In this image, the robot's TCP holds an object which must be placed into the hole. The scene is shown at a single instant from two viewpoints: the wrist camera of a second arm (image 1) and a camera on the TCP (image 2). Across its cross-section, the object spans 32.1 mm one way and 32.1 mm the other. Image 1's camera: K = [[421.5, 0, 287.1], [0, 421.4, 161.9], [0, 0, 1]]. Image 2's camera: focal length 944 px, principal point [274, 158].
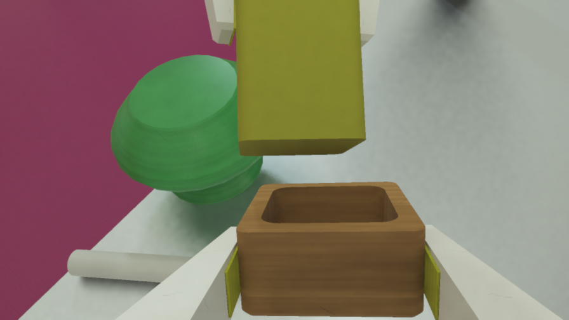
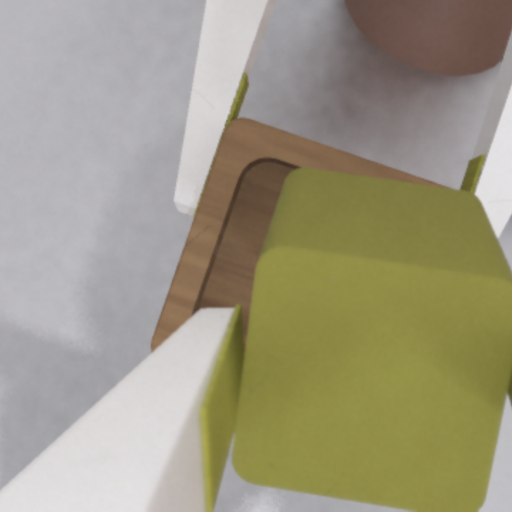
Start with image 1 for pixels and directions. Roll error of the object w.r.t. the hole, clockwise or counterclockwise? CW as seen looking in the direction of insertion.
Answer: Counterclockwise
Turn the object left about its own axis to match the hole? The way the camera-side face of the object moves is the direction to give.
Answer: Yes
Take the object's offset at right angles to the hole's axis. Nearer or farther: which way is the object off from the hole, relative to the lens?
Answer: Nearer
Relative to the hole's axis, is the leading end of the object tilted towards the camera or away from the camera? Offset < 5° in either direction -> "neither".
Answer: Towards
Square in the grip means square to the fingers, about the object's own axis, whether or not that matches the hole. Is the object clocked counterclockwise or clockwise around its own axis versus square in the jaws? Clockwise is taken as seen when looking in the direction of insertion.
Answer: Clockwise
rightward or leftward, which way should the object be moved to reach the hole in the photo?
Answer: rightward
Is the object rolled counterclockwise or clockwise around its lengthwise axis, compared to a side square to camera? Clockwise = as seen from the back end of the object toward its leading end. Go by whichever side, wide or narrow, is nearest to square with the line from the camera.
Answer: Counterclockwise
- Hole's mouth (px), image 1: [328, 202]
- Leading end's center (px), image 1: [296, 148]
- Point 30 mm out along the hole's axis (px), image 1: [325, 99]
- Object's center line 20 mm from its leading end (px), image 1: [294, 78]
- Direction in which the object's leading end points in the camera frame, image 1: [0.03, 0.99, -0.10]
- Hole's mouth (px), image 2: [310, 276]
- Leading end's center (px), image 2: [370, 273]
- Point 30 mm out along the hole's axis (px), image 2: [315, 289]
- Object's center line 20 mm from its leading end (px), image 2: [371, 322]
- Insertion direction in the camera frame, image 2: [0.01, 0.06, 1.00]
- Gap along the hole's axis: 17 mm
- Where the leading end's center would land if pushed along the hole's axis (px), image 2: [362, 268]
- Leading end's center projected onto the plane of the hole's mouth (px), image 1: [299, 207]
